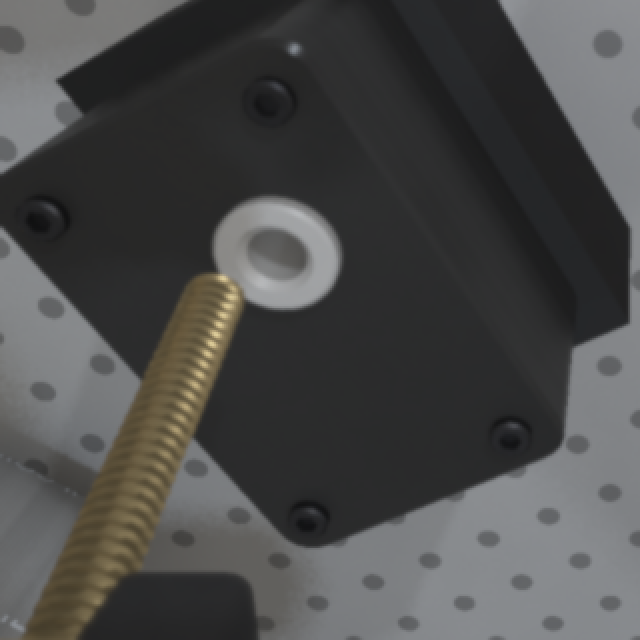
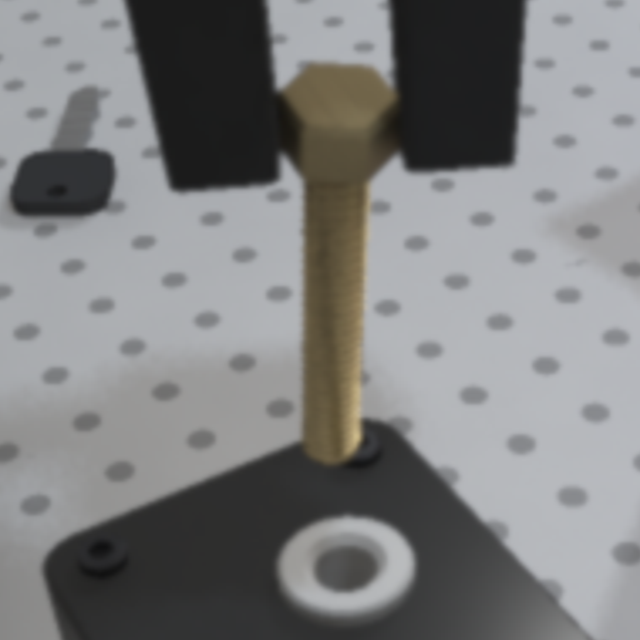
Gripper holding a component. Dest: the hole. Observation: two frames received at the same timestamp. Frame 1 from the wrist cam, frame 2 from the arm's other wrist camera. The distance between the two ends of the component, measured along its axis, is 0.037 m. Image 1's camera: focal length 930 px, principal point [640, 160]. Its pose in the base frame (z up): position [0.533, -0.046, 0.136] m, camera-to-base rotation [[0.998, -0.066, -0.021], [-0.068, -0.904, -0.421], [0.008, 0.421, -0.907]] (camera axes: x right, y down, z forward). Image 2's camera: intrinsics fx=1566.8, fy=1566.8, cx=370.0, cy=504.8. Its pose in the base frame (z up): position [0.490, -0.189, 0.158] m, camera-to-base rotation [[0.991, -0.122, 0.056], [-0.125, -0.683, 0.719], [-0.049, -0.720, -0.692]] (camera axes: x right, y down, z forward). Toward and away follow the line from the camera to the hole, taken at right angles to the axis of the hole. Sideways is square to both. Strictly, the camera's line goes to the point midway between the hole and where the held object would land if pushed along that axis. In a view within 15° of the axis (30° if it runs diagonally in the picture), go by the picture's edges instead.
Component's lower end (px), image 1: [216, 293]
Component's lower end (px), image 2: [329, 444]
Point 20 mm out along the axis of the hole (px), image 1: [186, 389]
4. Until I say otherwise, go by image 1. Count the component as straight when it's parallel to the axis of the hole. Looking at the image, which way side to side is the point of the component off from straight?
Left
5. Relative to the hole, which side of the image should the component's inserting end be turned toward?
Right
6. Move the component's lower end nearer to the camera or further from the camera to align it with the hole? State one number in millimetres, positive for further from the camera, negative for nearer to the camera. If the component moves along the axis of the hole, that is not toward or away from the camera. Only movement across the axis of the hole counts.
+2.4
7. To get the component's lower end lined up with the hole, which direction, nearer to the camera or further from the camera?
Further
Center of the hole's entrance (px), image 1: [274, 259]
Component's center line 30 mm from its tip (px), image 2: [337, 175]
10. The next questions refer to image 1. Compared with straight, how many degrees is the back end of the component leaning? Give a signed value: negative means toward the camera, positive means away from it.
+4°
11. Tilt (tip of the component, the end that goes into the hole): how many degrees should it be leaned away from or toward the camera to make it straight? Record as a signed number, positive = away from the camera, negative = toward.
4°
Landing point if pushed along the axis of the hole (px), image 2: [338, 536]
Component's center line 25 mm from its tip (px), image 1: [104, 553]
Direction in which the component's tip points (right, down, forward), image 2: [-0.04, 0.61, 0.79]
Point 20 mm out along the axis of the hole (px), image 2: [330, 391]
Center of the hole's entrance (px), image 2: [345, 562]
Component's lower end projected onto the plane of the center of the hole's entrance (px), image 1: [263, 229]
